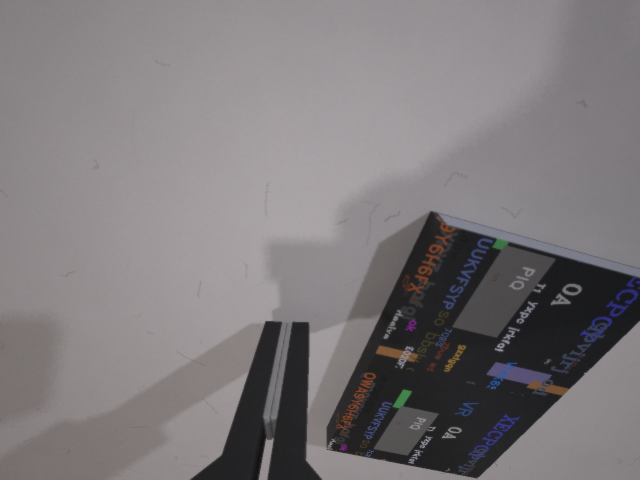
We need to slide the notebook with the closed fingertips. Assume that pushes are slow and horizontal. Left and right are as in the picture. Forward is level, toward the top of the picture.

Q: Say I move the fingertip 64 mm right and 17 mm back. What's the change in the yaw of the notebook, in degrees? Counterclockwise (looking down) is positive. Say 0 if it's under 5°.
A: 0
